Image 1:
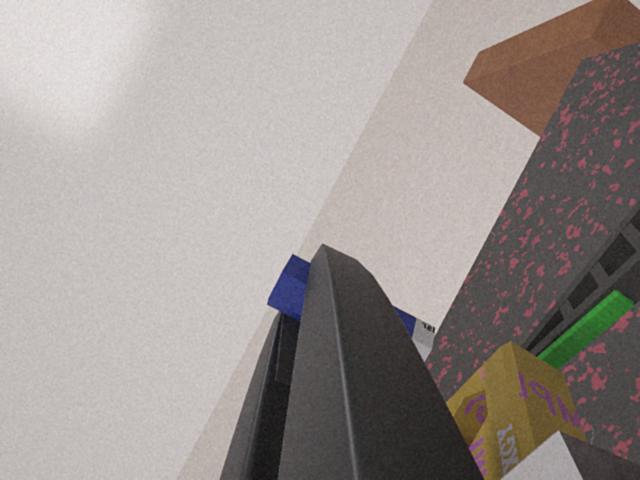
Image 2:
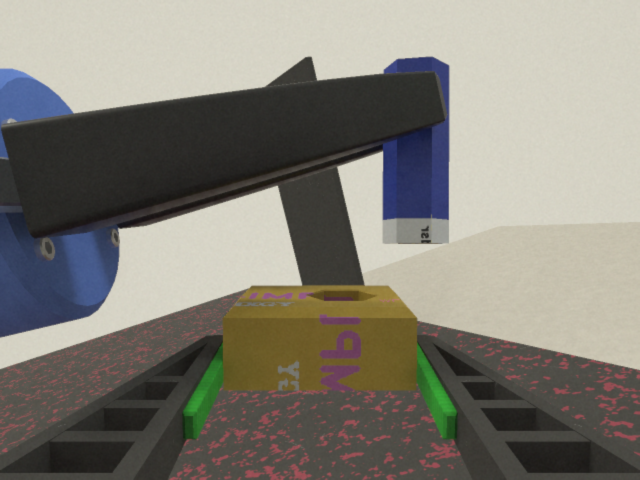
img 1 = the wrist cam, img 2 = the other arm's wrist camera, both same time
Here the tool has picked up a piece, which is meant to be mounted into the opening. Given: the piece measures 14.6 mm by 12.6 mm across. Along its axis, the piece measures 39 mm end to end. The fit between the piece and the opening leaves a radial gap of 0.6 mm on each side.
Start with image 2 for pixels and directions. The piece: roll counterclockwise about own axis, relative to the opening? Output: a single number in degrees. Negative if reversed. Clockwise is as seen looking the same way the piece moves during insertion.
-13

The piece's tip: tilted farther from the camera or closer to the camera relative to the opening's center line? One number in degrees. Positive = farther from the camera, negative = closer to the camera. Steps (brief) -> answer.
If it were straight, the piece would be seen about 86° from end-on
It's seen about 91° from end-on
Its rear end leans 91 - 86 = 5° farther from the camera, so its tip points closer to the camera
Answer: -5

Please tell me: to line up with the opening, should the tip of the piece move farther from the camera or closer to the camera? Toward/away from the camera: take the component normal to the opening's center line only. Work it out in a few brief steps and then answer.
Image 2: tip at (415, 243), opening at (342, 294)
Image 1: tip at (421, 352), opening at (465, 421)
Let g be the gap along the axis, d the offset away from image 2's camera, and s the offset to the right in image 2
s ≈ 15.9 mm
In image 2 it looks 11.5 mm out along the axis: 0.99 g + 0.17 d - 0.01 s = 11.5
In image 1 it looks -8.8 mm across the axis (down is positive): 0.74 d - 0.67 s = -8.8
Solving: g = 11.3 mm, d = 2.5 mm
Answer: closer
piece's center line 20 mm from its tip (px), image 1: (348, 315)
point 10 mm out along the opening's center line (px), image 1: (426, 397)
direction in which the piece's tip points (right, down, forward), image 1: [0.89, 0.46, -0.01]
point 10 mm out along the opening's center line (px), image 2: (342, 249)
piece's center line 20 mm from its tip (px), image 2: (415, 153)
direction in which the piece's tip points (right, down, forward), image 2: [-0.01, 1.00, -0.02]
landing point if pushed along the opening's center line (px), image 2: (414, 294)
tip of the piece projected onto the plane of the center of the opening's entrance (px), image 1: (460, 376)
